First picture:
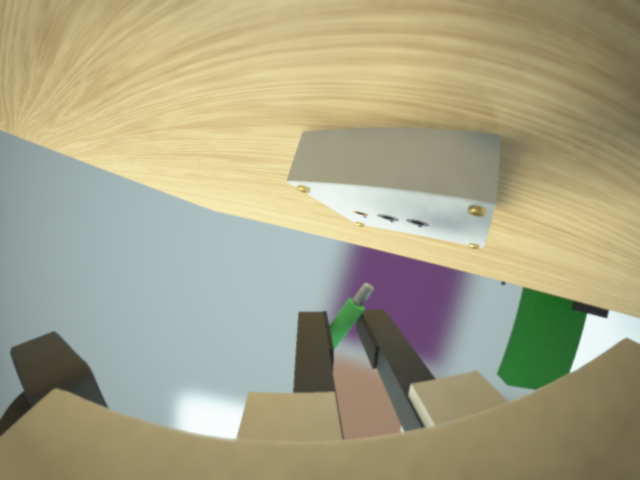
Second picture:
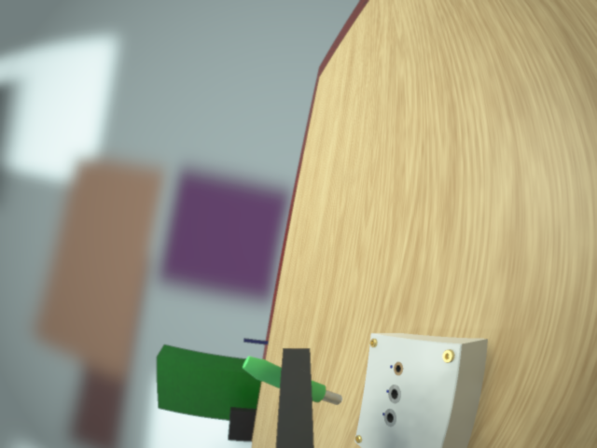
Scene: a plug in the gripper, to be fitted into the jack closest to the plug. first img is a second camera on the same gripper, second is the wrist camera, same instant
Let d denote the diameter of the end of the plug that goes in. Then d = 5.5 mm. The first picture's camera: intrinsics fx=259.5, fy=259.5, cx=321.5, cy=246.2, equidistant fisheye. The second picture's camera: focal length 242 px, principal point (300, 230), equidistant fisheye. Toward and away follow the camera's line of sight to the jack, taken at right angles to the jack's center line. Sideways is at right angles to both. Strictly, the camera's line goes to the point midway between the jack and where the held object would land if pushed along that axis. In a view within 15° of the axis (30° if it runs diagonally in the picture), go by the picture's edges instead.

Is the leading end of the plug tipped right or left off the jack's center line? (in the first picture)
right
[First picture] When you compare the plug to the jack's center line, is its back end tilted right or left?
left
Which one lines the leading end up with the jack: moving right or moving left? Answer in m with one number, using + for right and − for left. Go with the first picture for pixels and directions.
0.0004
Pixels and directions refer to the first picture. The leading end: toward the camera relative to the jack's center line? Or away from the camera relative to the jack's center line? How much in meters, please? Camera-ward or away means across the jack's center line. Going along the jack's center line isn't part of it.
away, 0.0005 m
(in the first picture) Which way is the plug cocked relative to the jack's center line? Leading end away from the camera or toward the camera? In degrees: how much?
toward, 10.0°
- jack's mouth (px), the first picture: (387, 217)
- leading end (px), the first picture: (369, 285)
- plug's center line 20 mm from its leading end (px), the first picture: (346, 318)
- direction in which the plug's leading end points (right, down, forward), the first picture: [0.52, -0.83, -0.19]
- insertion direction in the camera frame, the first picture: [0.26, -0.96, 0.04]
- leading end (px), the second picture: (339, 400)
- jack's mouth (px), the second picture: (394, 394)
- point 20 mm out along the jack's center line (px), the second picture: (362, 399)
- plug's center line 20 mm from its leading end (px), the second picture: (303, 387)
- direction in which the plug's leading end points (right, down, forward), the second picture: [0.85, 0.52, 0.09]
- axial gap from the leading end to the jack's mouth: 0.0326 m
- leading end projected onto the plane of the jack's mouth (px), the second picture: (394, 393)
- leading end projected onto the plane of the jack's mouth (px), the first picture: (387, 217)
